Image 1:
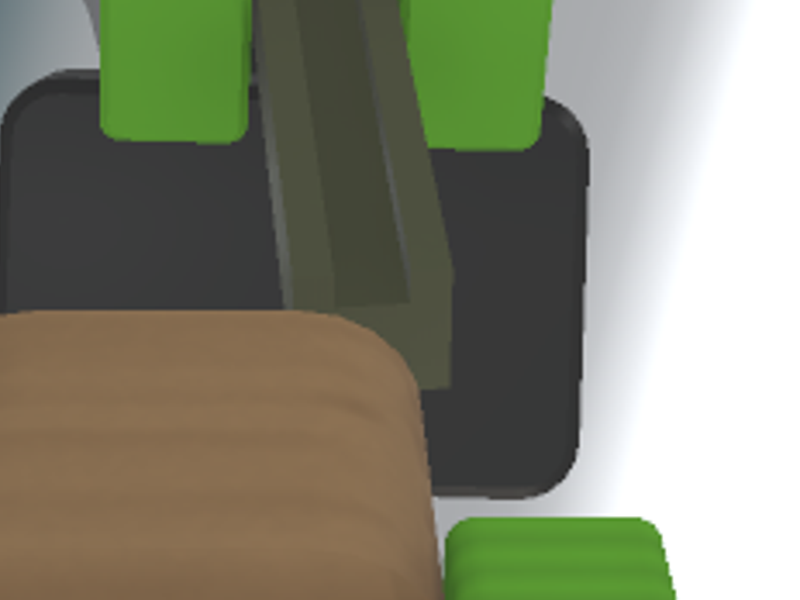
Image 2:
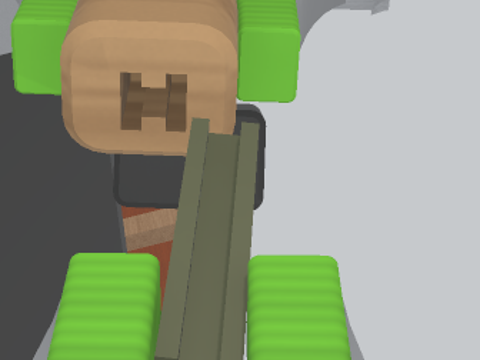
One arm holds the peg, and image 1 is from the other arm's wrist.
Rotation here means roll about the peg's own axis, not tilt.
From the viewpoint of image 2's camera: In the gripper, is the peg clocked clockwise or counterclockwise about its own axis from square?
Clockwise
